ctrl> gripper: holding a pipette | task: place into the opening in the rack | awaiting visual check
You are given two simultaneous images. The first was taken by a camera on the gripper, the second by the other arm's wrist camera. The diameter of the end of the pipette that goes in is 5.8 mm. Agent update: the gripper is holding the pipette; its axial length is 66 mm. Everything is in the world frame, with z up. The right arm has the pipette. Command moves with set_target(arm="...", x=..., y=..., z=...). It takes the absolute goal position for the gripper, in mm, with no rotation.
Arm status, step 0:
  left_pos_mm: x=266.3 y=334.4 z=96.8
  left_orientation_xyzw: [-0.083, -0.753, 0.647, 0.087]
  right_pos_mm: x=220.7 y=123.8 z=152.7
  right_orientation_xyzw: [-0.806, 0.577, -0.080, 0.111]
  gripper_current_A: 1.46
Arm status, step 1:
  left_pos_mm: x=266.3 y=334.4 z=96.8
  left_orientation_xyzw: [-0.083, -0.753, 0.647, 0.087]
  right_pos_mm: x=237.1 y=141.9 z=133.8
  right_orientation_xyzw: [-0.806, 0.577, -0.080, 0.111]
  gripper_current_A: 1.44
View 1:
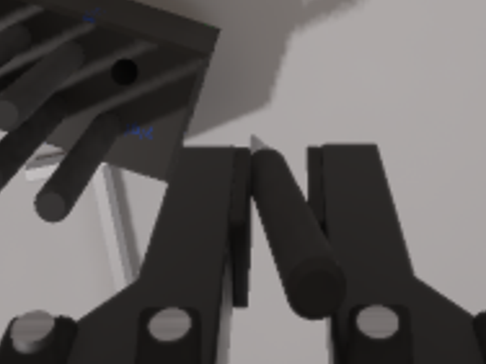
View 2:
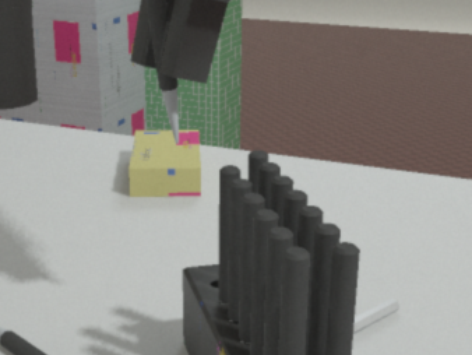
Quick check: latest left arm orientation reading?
[-0.083, -0.753, 0.647, 0.087]
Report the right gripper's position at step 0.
x=220.7 y=123.8 z=152.7
